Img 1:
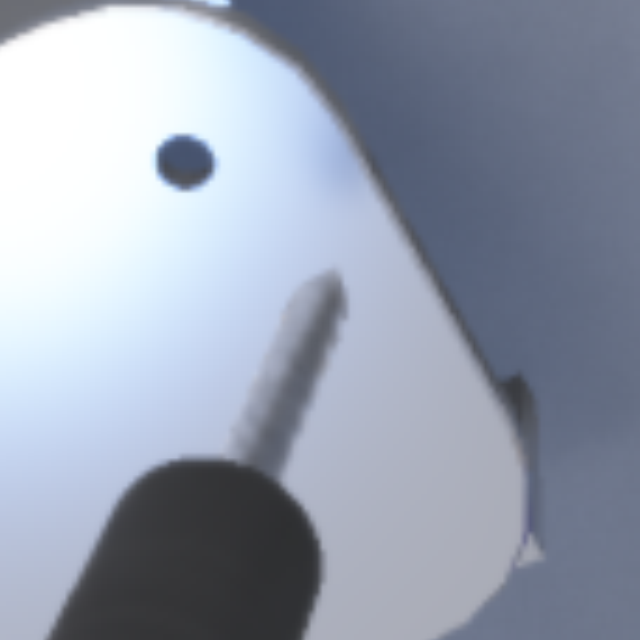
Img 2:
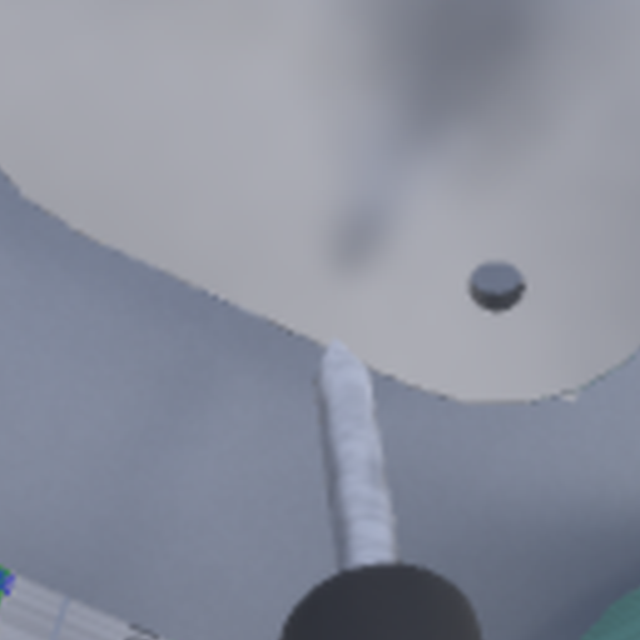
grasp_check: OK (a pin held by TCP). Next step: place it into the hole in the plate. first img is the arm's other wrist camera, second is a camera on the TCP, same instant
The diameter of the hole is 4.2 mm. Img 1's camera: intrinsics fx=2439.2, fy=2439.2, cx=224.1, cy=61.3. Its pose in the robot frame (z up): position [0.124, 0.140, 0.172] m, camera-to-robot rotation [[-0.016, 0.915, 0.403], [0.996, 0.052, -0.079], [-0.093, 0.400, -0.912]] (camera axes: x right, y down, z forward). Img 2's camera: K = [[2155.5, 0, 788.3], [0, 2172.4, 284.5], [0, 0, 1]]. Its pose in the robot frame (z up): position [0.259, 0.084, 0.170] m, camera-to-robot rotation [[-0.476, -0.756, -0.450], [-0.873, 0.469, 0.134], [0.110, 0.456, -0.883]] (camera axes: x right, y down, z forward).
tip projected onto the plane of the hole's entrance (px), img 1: (339, 232)
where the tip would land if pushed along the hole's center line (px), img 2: (341, 306)

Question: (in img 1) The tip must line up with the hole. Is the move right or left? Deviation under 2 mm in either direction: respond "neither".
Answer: left
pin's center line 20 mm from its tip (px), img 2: (357, 490)
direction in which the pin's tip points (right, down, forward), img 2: [-0.25, -0.45, 0.86]
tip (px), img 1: (334, 270)

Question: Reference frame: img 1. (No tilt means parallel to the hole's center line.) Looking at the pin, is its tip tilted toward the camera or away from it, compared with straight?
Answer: away

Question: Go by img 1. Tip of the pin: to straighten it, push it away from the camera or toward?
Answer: Toward

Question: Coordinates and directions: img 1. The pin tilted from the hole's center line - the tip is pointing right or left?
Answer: right

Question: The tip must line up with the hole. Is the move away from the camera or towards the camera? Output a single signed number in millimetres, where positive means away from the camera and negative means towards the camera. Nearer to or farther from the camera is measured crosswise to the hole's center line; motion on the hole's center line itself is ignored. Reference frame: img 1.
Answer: -3
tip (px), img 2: (336, 341)
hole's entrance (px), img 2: (496, 286)
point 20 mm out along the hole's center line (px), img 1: (148, 309)
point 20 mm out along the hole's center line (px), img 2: (493, 425)
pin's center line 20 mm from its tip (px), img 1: (276, 408)
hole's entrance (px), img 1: (184, 162)
